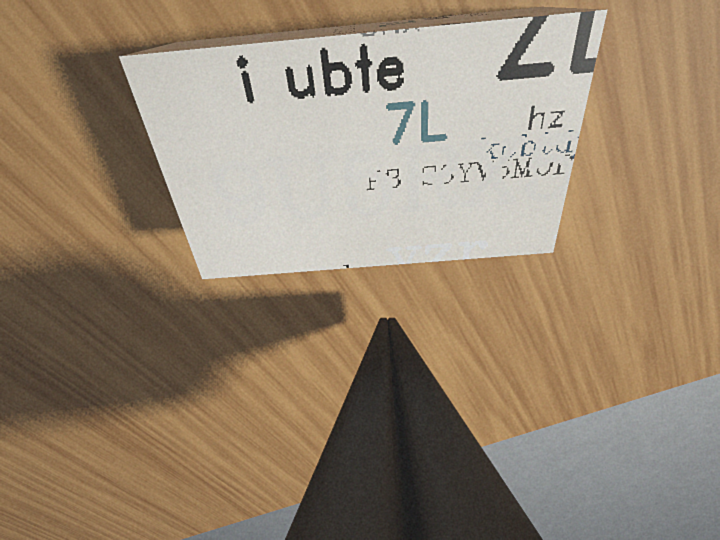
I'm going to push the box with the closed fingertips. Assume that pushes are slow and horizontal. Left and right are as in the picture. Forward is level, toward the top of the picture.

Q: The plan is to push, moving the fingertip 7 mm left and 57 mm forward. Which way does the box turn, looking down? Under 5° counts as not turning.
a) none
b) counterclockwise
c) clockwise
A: a

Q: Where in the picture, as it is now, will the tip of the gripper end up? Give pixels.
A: (369, 167)

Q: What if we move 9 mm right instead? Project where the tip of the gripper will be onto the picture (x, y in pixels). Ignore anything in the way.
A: (414, 330)

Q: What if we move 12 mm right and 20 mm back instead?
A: (418, 372)

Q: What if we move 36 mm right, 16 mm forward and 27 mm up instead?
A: (535, 357)

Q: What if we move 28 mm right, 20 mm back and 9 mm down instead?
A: (455, 352)

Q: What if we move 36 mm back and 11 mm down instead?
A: (381, 378)
